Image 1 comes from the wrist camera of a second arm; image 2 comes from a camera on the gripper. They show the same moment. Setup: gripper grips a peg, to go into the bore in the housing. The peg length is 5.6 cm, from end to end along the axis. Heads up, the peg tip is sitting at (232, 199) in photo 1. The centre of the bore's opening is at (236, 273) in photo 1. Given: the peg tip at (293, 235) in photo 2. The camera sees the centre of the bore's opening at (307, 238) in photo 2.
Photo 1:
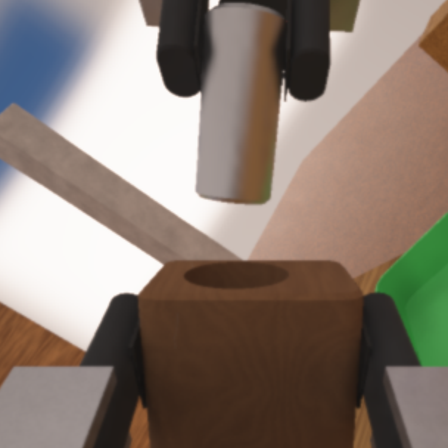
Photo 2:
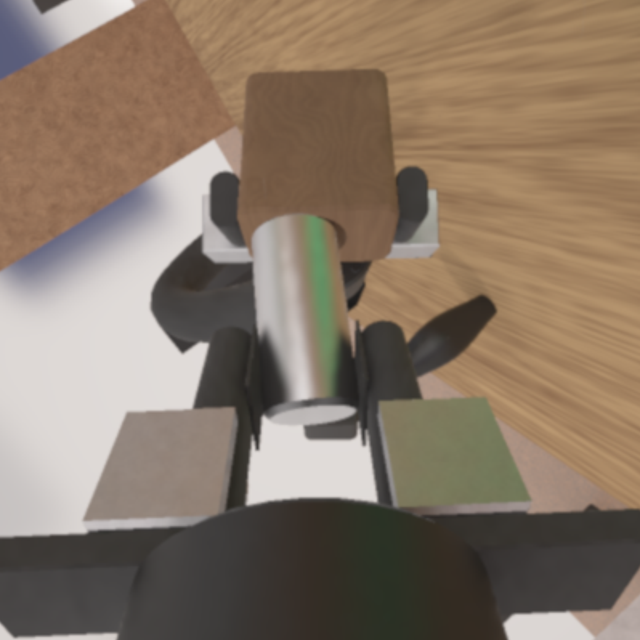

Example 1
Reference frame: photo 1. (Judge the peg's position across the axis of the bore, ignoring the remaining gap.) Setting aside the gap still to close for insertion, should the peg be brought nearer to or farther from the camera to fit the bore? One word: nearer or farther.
nearer

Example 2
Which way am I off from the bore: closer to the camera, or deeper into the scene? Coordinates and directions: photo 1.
Deeper into the scene.

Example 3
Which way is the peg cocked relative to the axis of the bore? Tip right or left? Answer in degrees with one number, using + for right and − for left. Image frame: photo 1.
-6
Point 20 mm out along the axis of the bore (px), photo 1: (235, 202)
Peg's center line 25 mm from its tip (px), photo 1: (238, 121)
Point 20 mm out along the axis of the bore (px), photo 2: (307, 286)
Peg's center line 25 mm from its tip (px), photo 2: (301, 309)
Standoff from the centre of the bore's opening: 18 mm
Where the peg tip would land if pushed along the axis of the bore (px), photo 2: (294, 187)
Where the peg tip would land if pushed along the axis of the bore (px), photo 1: (233, 251)
